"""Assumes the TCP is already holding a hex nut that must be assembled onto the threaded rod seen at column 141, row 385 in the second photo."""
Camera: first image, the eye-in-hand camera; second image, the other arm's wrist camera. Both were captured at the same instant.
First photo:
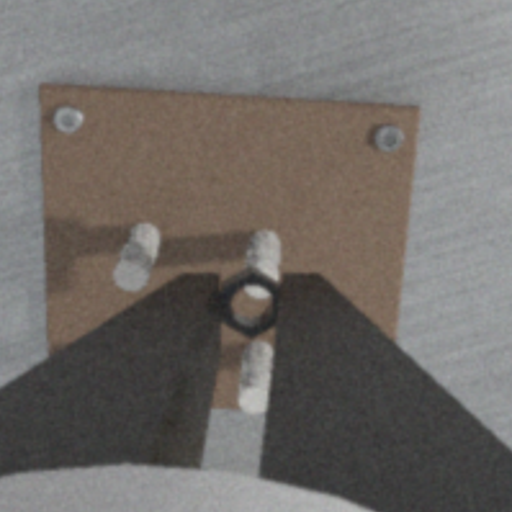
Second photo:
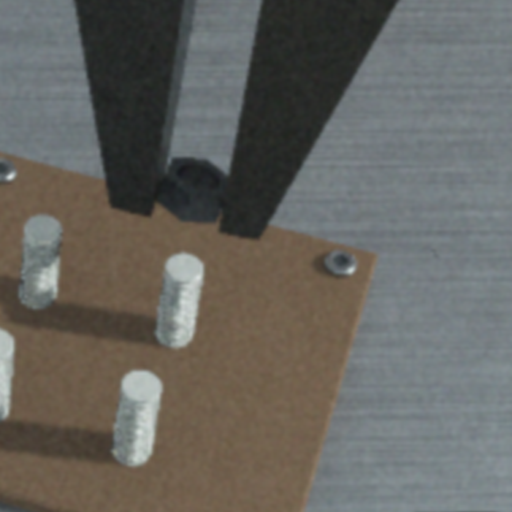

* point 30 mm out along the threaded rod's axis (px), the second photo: (162, 251)
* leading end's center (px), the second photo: (189, 204)
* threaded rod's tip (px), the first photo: (254, 400)
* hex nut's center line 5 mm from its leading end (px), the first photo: (252, 306)

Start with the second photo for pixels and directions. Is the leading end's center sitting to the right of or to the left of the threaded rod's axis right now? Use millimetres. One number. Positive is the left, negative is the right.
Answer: -3

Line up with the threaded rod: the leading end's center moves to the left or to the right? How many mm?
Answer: 3 mm left
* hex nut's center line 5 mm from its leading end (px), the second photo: (198, 177)
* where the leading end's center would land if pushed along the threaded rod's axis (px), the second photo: (181, 250)

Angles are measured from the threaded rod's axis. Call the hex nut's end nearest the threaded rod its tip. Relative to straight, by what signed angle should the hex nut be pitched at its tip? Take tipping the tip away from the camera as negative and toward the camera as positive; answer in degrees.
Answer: -13°
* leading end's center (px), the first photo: (249, 297)
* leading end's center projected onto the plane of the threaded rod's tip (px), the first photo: (253, 268)
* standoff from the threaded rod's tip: 11 mm

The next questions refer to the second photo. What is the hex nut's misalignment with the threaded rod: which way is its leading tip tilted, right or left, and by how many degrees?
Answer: Left, 9 degrees

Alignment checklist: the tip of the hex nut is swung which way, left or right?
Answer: left

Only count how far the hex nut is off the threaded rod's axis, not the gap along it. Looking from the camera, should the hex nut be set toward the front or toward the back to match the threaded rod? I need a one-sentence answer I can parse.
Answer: It should be set toward the front.

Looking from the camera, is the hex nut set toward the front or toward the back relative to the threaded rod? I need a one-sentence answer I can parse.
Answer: It is set toward the back.

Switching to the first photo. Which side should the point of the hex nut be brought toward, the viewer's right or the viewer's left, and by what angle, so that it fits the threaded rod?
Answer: The viewer's right, 6°

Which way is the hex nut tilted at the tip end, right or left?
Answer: Left
